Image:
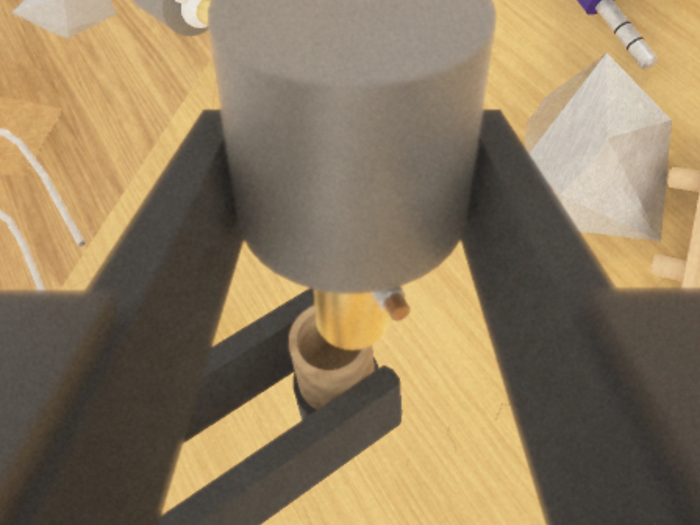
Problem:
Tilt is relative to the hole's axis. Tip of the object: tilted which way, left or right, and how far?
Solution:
4° to the left

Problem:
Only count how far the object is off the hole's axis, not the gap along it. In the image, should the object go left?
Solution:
Yes

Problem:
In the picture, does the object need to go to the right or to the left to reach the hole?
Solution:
It needs to go to the left.

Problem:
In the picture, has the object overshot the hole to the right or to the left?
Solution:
It has overshot to the right.

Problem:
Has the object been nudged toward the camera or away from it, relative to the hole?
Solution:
Toward it

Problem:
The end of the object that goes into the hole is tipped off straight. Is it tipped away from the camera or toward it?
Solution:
toward
